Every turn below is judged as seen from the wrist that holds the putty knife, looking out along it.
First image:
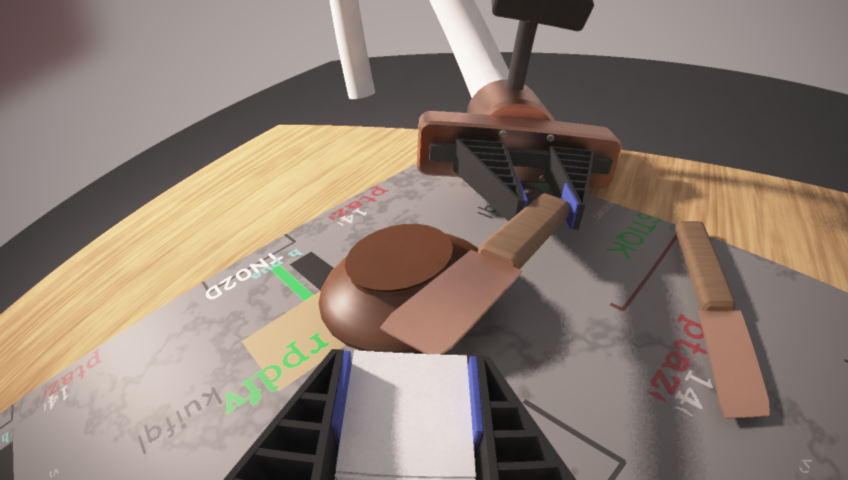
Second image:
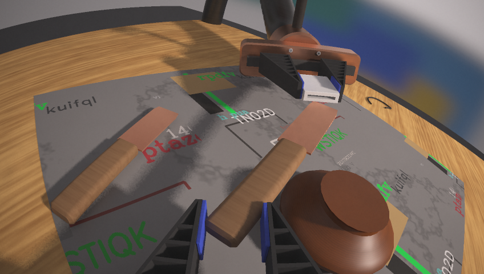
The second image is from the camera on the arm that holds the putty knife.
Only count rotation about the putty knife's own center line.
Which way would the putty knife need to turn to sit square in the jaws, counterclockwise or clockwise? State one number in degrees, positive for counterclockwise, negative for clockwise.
-2
